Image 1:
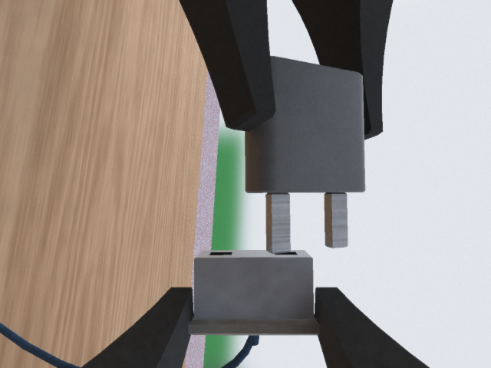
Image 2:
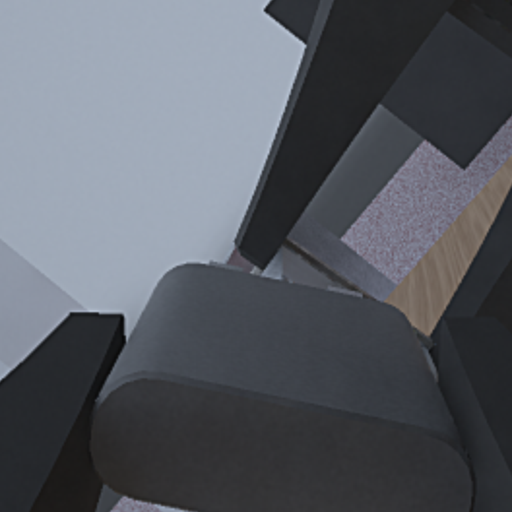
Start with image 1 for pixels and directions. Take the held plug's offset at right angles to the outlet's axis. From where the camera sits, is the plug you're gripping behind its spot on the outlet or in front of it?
In front
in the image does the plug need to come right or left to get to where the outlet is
left
